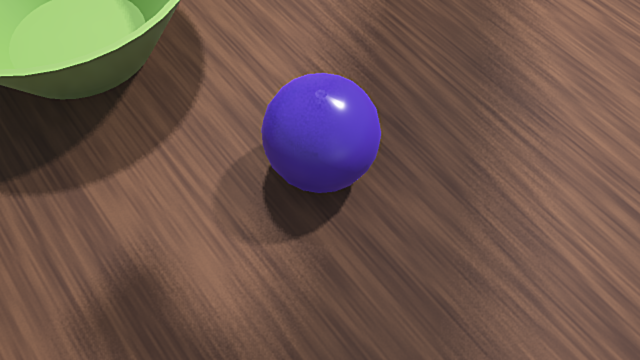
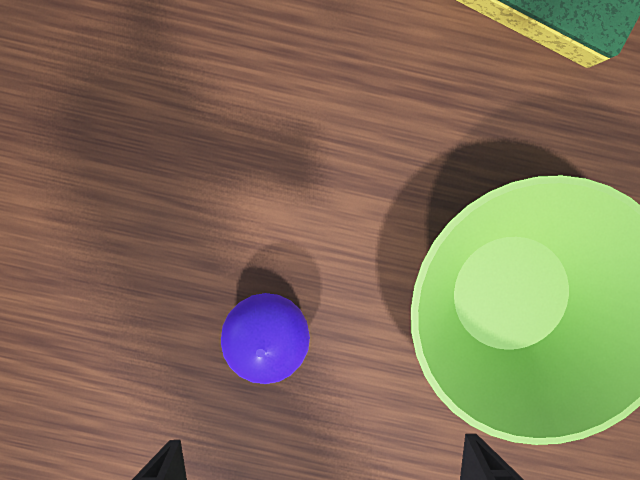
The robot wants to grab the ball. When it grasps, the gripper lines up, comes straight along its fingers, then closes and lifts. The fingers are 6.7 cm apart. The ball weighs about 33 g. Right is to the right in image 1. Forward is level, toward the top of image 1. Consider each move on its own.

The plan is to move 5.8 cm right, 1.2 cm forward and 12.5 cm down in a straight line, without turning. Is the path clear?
Yes.

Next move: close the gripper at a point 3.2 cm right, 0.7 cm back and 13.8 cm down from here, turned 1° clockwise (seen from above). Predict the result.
It's held firmly, and lifts cleanly.

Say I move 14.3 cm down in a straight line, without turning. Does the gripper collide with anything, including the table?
Yes

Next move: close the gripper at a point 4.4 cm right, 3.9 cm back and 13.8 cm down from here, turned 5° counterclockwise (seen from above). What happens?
A finger hits the ball on the way in.

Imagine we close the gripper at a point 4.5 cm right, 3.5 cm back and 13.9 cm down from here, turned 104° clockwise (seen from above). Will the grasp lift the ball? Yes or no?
No

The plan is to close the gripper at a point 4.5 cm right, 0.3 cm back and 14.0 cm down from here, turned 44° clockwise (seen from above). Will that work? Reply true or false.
true

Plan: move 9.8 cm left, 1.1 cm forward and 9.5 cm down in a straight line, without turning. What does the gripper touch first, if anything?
Nothing

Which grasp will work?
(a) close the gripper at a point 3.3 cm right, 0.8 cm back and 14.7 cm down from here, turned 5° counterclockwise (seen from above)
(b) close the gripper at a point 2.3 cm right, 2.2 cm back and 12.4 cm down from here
(a)
